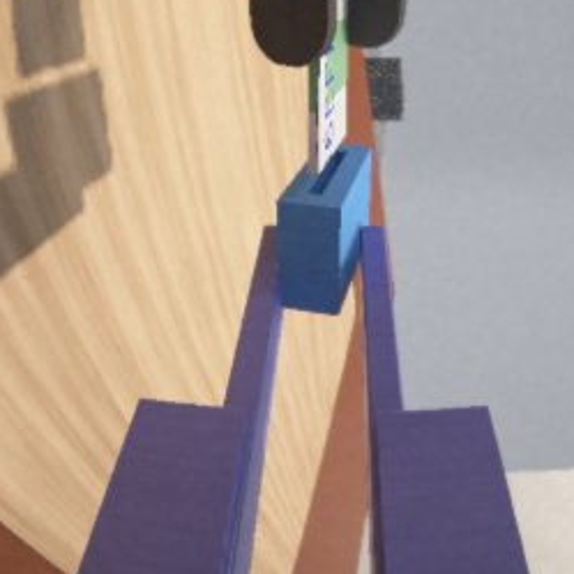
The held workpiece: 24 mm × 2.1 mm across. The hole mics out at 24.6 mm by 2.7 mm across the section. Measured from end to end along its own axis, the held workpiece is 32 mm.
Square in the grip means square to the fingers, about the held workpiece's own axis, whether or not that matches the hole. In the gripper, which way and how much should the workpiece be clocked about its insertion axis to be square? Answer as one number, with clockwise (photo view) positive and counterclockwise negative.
22°
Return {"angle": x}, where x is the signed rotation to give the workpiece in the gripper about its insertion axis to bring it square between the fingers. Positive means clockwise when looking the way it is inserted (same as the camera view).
{"angle": 22}
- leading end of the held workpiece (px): (328, 152)
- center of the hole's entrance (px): (329, 170)
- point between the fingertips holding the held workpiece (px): (331, 55)
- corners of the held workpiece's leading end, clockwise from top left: (336, 134), (345, 135), (319, 174), (307, 173)
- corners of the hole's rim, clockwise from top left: (335, 150), (347, 151), (321, 195), (307, 193)
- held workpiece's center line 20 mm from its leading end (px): (329, 55)
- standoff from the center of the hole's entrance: 4 mm
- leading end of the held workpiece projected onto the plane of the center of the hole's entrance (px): (328, 170)
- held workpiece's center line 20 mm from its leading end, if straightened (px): (329, 55)
